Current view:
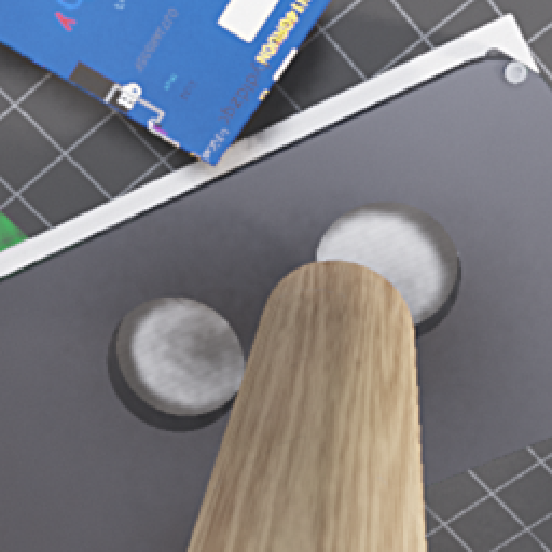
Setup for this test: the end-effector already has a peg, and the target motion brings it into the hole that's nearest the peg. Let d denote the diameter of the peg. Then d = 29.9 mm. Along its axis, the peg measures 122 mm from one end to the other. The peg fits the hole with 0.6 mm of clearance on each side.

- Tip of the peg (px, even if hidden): x=337, y=327
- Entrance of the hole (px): x=387, y=272
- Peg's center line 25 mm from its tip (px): x=329, y=393
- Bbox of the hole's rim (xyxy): [314, 201, 461, 342]
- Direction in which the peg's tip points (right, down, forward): [0.13, -0.16, 0.98]
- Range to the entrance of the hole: 19.8 cm
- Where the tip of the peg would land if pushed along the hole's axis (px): x=340, y=300
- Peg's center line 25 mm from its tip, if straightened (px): x=331, y=384
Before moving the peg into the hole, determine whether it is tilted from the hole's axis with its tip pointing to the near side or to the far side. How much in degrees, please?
Near side, 3.7°
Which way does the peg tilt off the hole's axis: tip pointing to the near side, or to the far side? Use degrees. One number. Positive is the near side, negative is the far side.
3.7
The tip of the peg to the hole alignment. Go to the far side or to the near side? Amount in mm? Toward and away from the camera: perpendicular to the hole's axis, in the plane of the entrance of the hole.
Near side, 7 mm
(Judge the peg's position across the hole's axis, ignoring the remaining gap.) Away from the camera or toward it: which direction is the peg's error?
Away from the camera.
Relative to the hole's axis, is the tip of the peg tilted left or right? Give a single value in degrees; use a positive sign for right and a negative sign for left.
0.9
